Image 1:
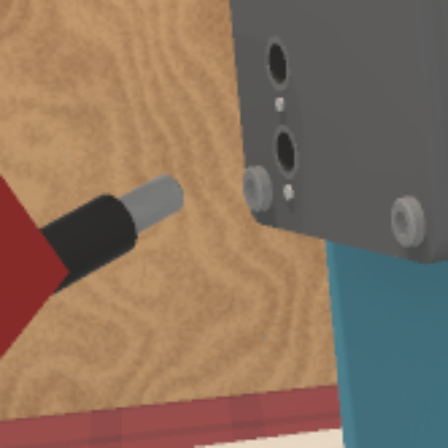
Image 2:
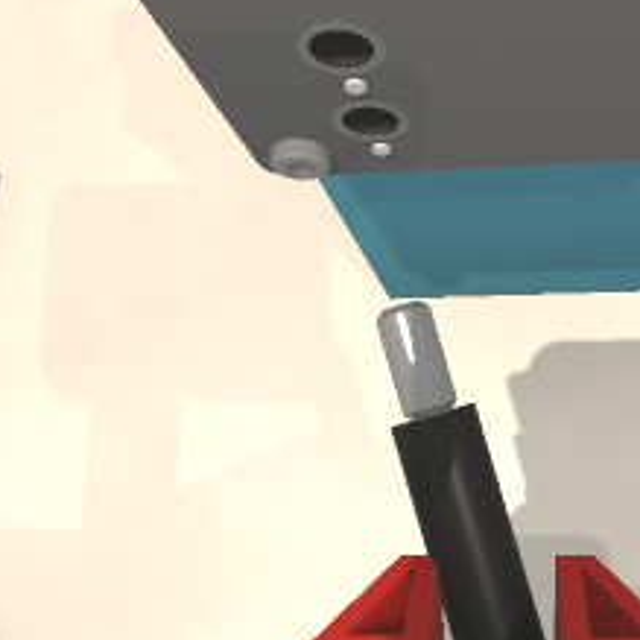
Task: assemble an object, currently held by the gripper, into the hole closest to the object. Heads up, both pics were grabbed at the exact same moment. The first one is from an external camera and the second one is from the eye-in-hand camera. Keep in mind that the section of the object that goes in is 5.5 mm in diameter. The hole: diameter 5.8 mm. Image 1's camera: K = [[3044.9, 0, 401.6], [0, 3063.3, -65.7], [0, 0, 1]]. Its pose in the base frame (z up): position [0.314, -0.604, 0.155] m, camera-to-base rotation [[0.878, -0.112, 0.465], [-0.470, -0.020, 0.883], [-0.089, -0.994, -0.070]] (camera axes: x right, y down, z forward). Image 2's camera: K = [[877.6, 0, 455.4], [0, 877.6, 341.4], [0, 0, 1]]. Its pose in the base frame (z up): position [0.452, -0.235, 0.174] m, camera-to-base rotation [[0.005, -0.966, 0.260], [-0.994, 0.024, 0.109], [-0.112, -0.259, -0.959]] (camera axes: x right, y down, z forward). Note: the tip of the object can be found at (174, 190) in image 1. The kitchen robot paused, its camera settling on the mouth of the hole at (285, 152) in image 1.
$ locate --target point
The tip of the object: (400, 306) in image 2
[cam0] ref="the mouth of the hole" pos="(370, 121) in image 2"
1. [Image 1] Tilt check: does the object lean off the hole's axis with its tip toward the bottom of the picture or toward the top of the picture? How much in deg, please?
Up, 16°
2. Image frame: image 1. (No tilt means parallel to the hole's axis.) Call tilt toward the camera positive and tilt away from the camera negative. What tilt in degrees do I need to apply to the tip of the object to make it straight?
+14°
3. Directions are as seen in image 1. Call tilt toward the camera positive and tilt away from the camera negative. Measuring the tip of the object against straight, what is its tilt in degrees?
-14°
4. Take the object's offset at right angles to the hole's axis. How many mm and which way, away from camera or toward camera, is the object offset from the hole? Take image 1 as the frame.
2.7 mm toward the camera.
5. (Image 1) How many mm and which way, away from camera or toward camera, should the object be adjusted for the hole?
2.7 mm away from the camera.
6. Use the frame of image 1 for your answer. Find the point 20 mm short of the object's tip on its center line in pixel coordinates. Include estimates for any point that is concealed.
(65, 250)
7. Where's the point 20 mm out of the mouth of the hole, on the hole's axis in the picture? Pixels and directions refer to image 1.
(156, 173)
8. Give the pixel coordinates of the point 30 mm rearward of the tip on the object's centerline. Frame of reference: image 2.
(489, 606)
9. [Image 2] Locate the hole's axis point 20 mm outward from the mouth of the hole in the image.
(364, 311)
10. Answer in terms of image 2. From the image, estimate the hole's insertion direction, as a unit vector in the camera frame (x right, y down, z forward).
[0.00, -0.97, 0.26]
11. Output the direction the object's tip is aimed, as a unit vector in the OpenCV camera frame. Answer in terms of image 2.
[-0.29, -0.96, 0.04]
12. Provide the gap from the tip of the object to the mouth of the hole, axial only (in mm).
18.9 mm
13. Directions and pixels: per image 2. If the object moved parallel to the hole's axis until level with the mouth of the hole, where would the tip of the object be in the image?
(404, 130)
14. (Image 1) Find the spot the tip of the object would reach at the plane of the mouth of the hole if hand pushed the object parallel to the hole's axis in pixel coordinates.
(296, 169)
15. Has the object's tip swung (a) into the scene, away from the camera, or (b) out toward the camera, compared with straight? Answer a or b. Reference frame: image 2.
b
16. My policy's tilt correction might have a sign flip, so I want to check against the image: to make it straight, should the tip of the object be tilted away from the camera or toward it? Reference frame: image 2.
The tip should be tilted away from the camera.
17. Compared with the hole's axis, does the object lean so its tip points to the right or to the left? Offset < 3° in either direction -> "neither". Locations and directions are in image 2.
Left
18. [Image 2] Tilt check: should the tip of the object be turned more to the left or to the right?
right
